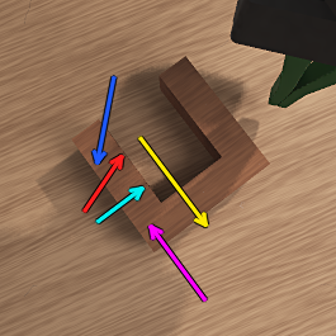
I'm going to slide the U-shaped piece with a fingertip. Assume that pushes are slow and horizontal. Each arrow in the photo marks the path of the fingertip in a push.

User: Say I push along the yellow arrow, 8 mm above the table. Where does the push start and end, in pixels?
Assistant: From (140, 138) to (205, 225)

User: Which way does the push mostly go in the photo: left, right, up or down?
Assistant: down

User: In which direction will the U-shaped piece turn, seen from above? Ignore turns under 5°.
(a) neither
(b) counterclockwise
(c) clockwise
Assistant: b
